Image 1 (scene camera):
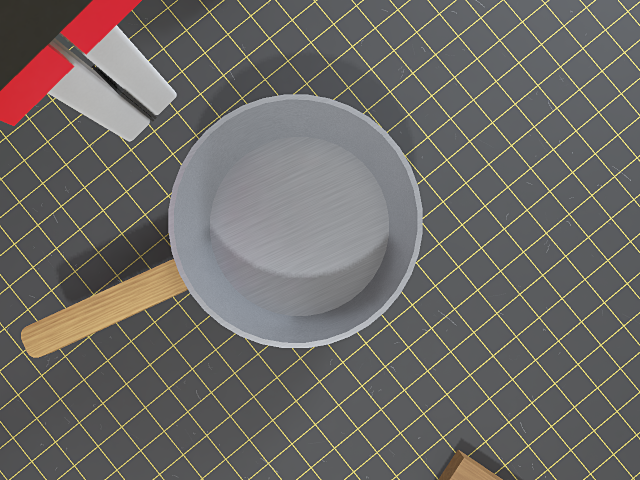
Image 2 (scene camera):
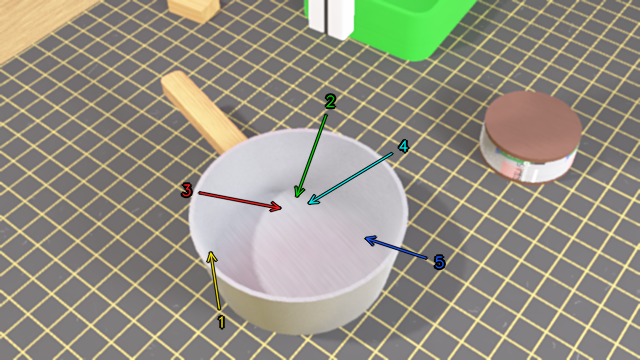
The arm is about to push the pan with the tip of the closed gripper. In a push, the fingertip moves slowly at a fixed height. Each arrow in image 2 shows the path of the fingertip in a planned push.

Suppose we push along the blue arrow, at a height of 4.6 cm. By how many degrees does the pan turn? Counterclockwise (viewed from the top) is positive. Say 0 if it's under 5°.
0
